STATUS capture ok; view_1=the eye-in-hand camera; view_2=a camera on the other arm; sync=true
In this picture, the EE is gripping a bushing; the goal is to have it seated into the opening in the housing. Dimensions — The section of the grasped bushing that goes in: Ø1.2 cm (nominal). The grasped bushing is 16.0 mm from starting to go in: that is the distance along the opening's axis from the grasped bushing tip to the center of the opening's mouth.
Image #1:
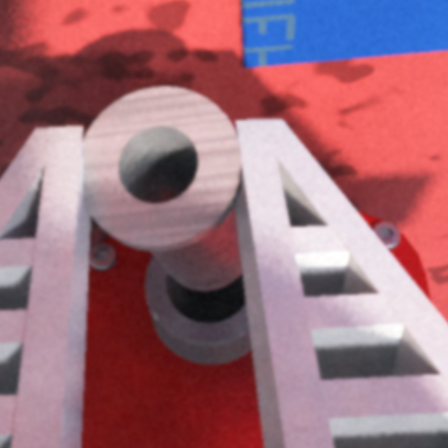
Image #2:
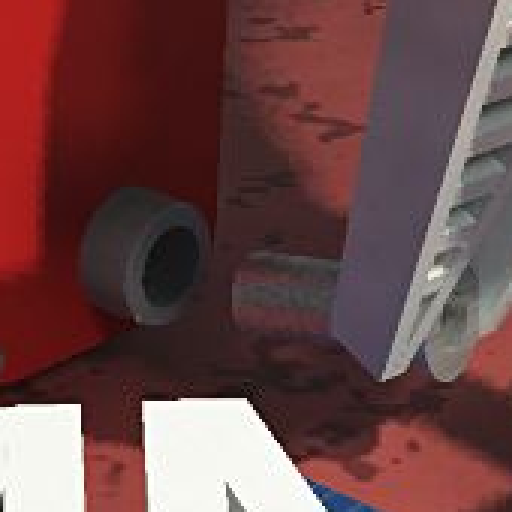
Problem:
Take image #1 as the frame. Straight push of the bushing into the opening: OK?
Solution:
Not yet. Tilt the bushing's back end 6.8° right and 8.5° farther from the camera, pivoting on its tip. Shift the bushing 1 mm farther from the camera. Then slide it straight in.
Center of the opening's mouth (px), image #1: (208, 282)
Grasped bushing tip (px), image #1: (205, 244)
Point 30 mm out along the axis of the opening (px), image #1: (197, 187)
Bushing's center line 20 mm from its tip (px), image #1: (178, 199)
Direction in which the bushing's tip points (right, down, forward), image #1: [0.16, 0.29, 0.94]
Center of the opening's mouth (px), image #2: (170, 267)
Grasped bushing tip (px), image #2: (255, 293)
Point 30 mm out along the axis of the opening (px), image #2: (333, 330)
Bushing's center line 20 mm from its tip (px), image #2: (378, 311)
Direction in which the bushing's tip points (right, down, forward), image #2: [-0.82, -0.20, 0.53]
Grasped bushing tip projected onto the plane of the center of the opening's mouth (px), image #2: (170, 260)
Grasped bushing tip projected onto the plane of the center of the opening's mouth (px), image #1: (210, 289)
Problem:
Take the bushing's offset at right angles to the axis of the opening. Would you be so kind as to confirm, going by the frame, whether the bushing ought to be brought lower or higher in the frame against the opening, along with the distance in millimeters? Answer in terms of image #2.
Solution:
Lower, 1 mm
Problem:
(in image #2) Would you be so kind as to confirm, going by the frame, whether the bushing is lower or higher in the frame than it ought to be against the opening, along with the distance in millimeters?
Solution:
Higher, 1 mm
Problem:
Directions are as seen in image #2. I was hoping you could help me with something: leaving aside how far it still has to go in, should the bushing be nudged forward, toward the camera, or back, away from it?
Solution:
back
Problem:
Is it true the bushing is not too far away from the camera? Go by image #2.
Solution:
Yes
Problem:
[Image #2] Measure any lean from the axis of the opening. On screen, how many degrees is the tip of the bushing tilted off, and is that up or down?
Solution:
10.8°, down
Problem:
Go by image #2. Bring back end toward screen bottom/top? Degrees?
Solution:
Toward screen bottom, 10.8°
